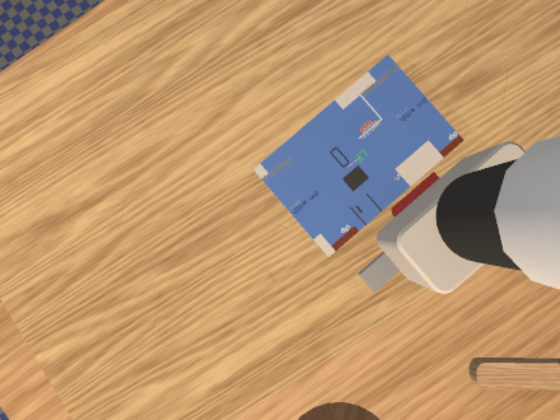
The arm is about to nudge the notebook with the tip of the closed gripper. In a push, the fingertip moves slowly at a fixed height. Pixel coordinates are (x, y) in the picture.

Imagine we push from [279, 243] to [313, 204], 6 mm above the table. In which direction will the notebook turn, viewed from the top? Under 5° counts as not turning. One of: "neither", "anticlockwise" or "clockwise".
neither
